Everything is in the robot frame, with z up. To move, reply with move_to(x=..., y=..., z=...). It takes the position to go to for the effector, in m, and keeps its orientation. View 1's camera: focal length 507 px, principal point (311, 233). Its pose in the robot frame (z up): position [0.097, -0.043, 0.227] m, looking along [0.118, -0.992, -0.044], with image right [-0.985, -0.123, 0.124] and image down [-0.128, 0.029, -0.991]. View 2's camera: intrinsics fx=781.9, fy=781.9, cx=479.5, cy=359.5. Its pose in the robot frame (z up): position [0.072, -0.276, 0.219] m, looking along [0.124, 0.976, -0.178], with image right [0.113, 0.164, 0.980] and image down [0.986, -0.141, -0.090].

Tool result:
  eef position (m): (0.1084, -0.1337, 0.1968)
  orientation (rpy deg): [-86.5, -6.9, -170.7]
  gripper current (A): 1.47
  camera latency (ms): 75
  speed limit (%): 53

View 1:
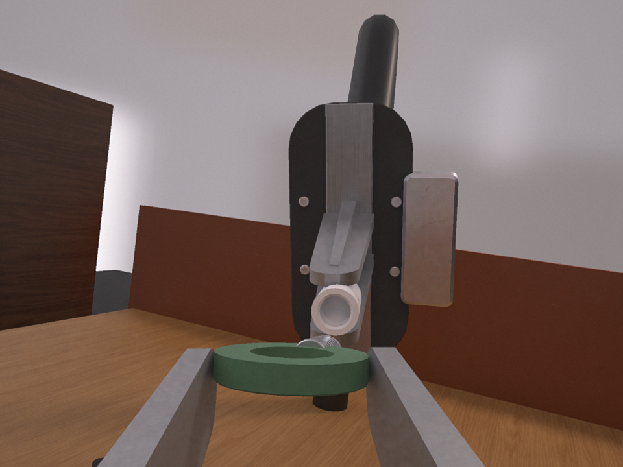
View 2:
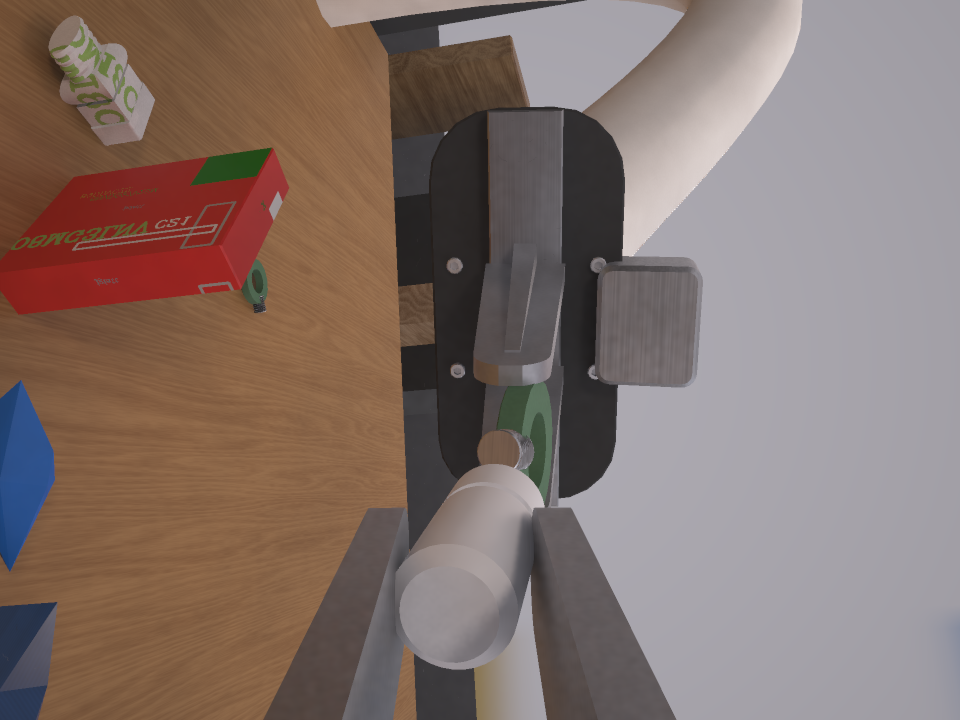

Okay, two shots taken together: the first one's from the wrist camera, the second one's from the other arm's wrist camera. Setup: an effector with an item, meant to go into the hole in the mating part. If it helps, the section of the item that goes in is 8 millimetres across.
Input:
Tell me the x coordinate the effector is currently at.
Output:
0.1084 m
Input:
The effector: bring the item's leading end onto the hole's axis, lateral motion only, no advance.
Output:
move_to(x=0.1091, y=-0.1337, z=0.2007)
